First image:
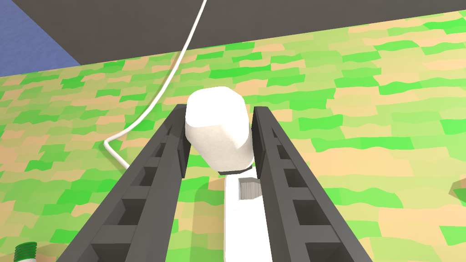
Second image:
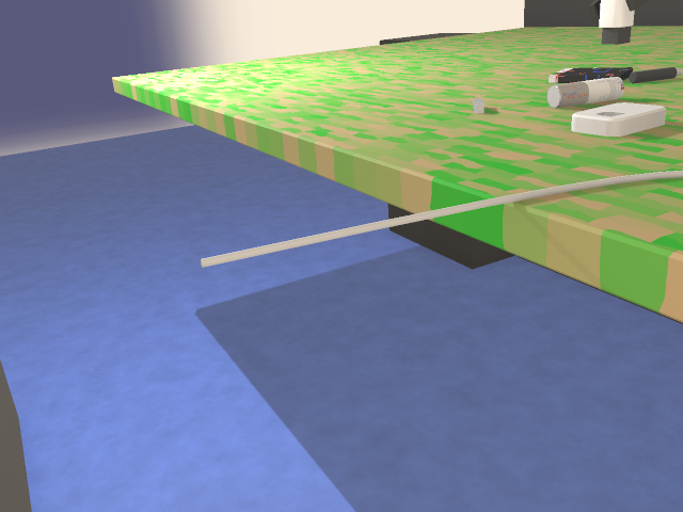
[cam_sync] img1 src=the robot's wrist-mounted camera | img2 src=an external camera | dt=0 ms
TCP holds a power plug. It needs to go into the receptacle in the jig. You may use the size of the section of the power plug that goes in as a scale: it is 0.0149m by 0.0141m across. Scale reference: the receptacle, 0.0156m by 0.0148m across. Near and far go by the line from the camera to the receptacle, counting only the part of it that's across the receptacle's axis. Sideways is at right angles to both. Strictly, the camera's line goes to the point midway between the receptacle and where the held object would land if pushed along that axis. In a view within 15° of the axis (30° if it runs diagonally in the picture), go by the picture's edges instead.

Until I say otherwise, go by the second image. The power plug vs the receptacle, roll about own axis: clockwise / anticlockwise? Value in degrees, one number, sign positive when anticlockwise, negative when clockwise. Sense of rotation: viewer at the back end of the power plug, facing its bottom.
0.0
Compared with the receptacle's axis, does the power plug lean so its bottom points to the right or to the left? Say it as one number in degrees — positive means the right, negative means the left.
-0.1
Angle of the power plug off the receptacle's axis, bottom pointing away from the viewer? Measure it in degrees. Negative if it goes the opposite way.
-0.2
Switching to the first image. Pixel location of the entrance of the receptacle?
(250, 188)
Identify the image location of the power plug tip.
(236, 159)
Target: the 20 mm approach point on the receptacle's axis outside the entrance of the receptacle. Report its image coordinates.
(245, 179)
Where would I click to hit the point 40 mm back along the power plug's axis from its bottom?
(212, 111)
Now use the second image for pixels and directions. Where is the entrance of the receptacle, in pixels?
(609, 113)
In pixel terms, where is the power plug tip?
(614, 43)
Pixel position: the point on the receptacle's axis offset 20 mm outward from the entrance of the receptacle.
(611, 86)
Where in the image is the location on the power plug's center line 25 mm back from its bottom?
(617, 6)
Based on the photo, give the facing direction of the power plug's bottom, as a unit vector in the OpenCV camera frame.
[0.08, 0.93, 0.37]
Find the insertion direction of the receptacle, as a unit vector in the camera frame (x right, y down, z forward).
[0.08, 0.93, 0.37]
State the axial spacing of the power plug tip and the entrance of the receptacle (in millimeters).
50.7 mm
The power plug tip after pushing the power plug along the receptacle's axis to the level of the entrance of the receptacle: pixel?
(609, 113)
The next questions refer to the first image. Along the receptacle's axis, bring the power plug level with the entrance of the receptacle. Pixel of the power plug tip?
(250, 188)
